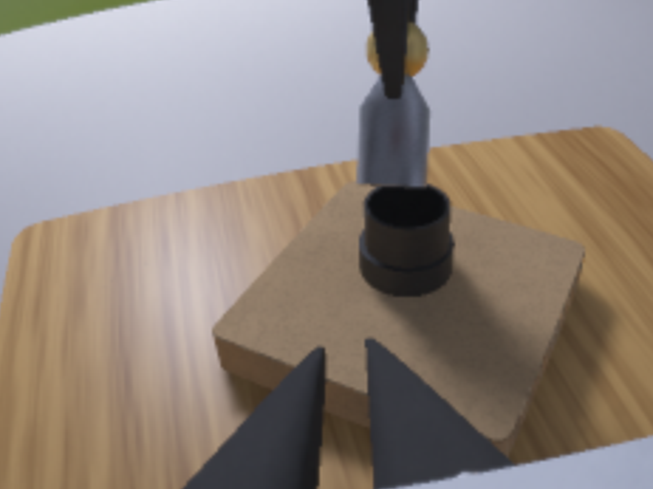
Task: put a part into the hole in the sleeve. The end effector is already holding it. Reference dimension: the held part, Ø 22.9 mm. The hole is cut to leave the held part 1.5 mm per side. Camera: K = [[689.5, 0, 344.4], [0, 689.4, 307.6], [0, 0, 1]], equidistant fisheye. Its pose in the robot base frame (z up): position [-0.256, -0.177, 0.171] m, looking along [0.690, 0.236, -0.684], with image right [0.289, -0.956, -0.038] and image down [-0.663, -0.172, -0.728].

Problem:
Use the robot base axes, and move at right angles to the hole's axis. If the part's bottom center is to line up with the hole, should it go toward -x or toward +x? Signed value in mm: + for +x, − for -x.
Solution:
0.6

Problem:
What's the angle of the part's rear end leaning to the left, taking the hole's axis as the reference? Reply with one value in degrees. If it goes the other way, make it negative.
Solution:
-2

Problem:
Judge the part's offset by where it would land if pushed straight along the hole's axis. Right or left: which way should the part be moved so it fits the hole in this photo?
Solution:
right

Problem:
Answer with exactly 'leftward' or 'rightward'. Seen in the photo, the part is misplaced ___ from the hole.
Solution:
leftward

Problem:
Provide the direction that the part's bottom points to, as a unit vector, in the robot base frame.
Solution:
[-0.55, -0.09, -0.83]

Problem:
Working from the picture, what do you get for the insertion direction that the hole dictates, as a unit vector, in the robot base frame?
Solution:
[0.00, 0.00, -1.00]

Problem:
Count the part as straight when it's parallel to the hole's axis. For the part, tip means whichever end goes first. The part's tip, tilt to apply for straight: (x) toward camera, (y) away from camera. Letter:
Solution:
y

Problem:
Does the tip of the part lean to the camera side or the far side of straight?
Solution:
It leans to the camera side, by 33°.
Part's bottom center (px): (391, 186)
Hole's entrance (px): (407, 203)
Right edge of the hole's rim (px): (447, 204)
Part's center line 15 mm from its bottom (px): (393, 140)
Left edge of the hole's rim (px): (367, 203)
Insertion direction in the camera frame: [0.04, 0.73, 0.68]
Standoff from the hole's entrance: 6.2 mm
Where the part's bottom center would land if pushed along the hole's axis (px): (391, 202)
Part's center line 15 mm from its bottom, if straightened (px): (391, 146)
